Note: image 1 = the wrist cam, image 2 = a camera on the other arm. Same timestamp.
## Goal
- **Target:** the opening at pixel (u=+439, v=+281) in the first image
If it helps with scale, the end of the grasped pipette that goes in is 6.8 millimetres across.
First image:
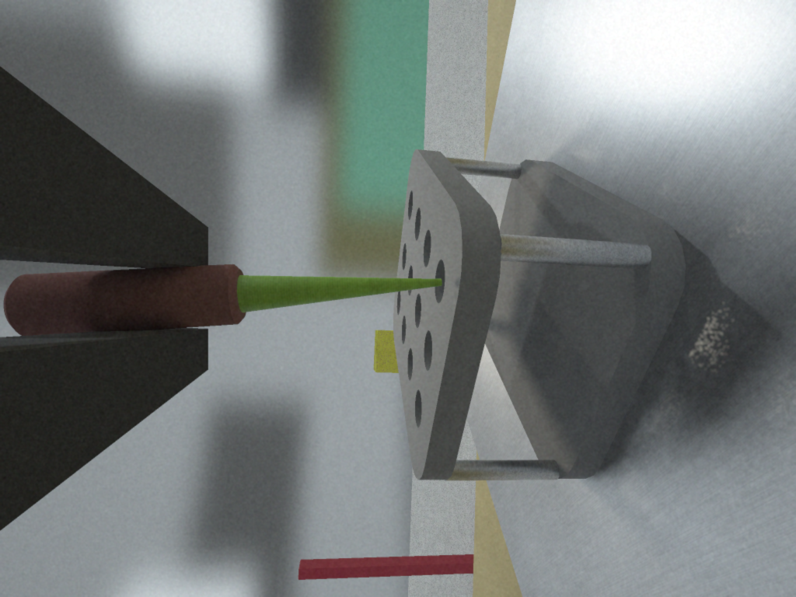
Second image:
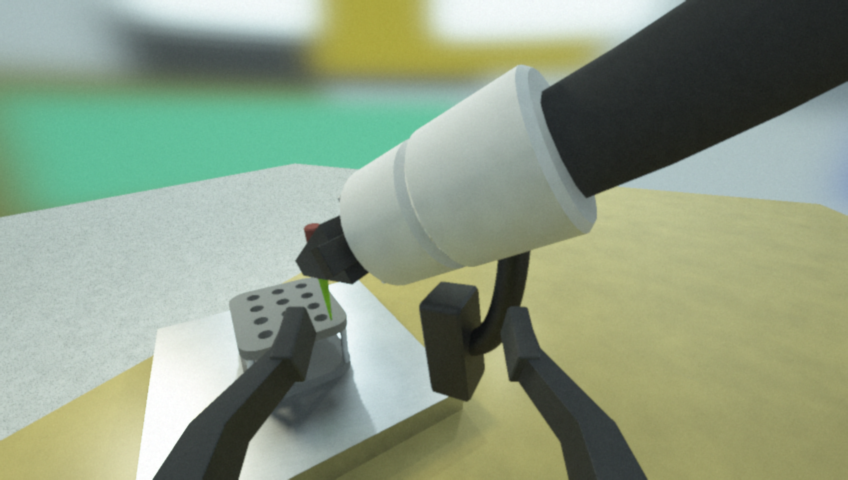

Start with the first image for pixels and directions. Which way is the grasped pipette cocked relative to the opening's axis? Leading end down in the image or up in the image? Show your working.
Leading end at (441, 282)
50 mm back along its center line: (166, 298)
If it were straight, that would be at (167, 267)
The difference has a component of 30.4 px down in the image
At about 5.62 px/mm, that's 30.4 / 5.62 = 5.4 mm
Its tail end leans asin(5.4 / 50) = 6° that way, so its leading end points up in the image
Final answer: Up

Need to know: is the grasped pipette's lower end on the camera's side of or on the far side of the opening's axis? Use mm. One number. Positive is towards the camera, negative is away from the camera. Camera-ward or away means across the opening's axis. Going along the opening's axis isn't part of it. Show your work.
The first image: leading end at (441, 282), opening at (439, 281)
The second image: leading end at (331, 319), opening at (320, 317)
Let g be the gap along the axis, d the offset away from the first image's camera, and s the offset downward in the first image
s ≈ 0.2 mm
In the first image it looks -0.3 mm out along the axis: 0.98 g + 0.22 d = -0.3
In the second image it looks 6.8 mm across the axis (right is positive): -0.64 d - 0.77 s = 6.8
Solving: g = 2.1 mm, d = -10.9 mm
Final answer: 10.9
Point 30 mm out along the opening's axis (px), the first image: (300, 273)
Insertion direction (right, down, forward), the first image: [0.99, 0.05, 0.13]
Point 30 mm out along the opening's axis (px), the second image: (316, 280)
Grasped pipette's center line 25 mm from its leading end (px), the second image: (325, 290)
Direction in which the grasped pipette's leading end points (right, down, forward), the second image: [0.04, 0.89, 0.45]
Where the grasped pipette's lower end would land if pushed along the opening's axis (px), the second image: (331, 322)
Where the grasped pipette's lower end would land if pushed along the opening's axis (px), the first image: (452, 282)
